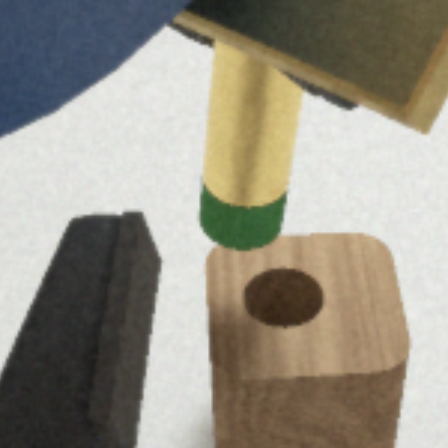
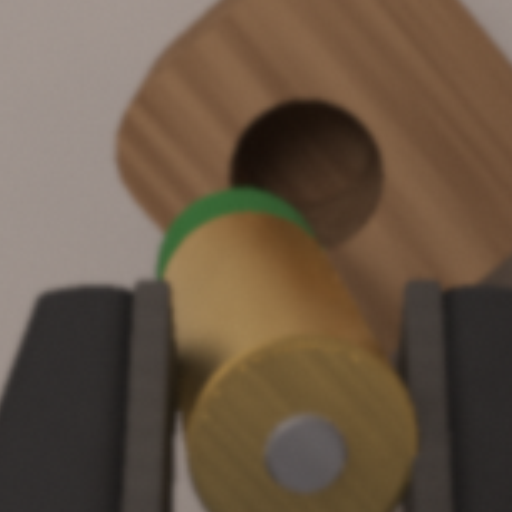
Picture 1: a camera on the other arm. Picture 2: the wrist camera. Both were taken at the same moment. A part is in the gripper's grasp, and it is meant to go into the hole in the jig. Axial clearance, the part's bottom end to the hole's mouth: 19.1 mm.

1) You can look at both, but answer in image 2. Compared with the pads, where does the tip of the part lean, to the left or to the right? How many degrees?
Left, 6°
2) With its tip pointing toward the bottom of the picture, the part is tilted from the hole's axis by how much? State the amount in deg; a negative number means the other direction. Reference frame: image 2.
0
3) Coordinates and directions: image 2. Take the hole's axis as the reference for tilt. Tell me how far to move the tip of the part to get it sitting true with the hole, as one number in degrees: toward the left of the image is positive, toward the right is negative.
-6°
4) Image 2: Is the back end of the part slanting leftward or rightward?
It slants rightward.
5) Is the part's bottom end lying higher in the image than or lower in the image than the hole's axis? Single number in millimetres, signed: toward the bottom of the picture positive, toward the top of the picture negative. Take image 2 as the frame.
4.7
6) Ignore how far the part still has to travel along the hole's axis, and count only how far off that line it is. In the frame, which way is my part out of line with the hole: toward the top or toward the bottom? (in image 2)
bottom
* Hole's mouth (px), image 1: [283, 297]
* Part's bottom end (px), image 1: [240, 220]
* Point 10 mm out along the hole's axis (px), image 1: [284, 258]
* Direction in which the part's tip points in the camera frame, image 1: [-0.21, 0.63, 0.74]
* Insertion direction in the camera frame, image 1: [-0.12, 0.68, 0.72]
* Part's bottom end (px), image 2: [238, 270]
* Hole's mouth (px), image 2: [306, 176]
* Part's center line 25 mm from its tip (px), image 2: [265, 344]
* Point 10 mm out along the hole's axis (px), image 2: [307, 196]
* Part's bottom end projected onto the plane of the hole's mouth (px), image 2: [243, 225]
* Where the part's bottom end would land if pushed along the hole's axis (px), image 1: [241, 297]
